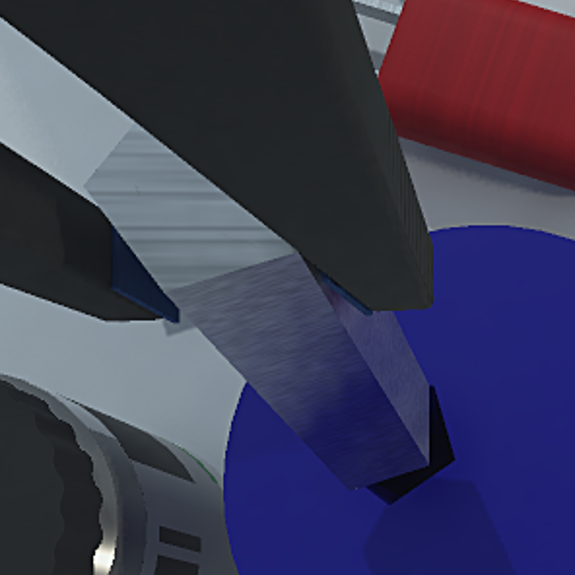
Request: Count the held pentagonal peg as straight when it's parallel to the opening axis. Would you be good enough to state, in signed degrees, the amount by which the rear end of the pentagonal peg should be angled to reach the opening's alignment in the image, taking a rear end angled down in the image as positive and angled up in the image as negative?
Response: +2°
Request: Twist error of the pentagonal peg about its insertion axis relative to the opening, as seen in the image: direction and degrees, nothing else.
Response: clockwise 15°
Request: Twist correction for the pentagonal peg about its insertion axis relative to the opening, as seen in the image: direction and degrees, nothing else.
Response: counterclockwise 15°
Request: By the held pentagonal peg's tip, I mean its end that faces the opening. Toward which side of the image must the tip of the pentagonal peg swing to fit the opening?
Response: Right
